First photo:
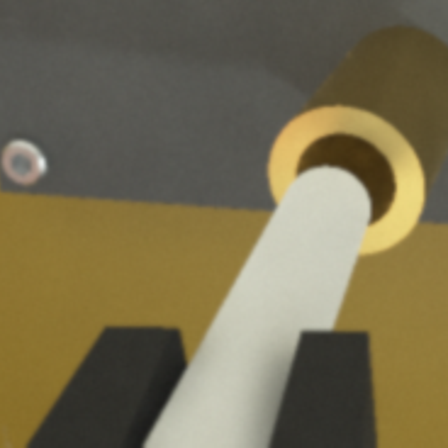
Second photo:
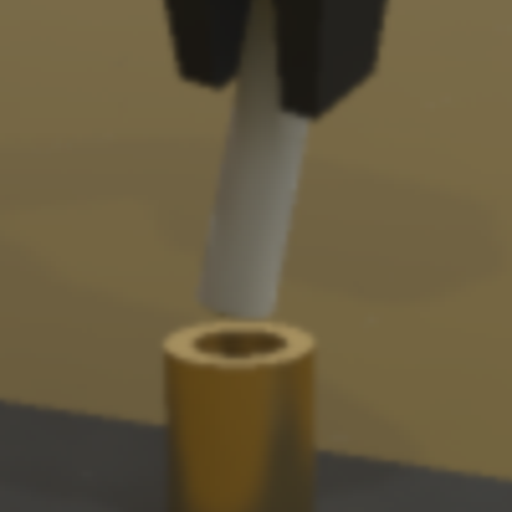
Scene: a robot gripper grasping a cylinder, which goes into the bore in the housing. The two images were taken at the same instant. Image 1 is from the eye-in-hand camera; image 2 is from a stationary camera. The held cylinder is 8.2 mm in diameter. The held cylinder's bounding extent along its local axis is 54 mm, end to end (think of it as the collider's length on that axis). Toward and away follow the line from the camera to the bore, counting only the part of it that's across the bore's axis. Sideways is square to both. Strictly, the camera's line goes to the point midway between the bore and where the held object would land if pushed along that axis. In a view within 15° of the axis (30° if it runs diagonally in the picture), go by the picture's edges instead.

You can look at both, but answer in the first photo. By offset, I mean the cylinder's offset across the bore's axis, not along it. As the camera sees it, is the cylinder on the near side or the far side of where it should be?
the far side
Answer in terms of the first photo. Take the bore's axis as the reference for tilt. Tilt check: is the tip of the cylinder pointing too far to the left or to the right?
left
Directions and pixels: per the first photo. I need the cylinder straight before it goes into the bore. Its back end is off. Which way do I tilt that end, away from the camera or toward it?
Away from the camera.
